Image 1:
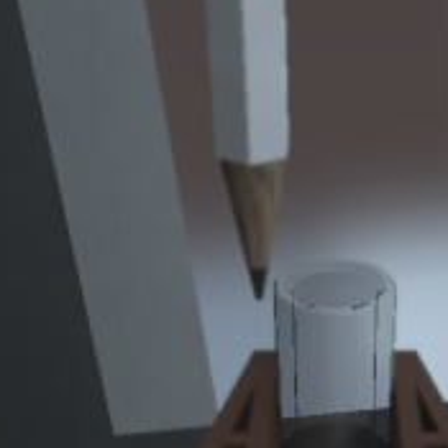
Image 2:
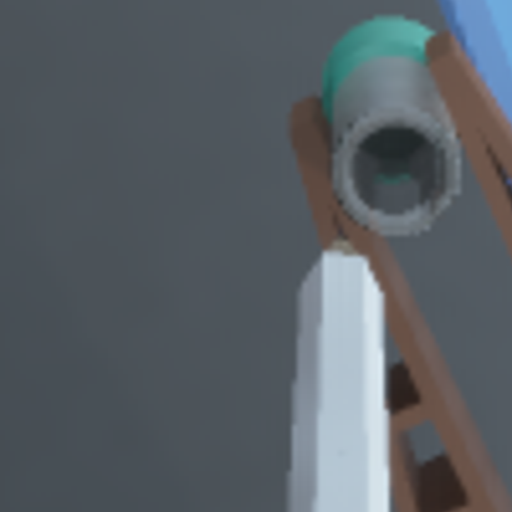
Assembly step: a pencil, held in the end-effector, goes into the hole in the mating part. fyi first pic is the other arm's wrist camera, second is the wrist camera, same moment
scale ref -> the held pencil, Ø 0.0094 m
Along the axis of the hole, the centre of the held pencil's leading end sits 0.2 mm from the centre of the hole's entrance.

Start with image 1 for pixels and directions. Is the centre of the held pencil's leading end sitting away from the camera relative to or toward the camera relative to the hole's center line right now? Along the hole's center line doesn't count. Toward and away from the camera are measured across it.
toward
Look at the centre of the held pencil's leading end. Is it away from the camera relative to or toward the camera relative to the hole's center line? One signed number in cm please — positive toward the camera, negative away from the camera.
0.41
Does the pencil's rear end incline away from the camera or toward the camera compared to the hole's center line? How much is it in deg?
0 degrees
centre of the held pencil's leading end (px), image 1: [259, 298]
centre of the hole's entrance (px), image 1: [335, 283]
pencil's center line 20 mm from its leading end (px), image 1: [252, 146]
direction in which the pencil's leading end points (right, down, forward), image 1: [0.00, 0.83, 0.56]
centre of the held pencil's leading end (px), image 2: [340, 237]
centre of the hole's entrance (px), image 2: [395, 173]
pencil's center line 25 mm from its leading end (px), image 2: [340, 303]
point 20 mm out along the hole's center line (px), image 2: [399, 221]
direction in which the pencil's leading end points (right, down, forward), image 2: [0.00, -0.51, 0.86]
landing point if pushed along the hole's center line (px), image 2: [340, 237]
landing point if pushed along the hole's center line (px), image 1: [259, 299]
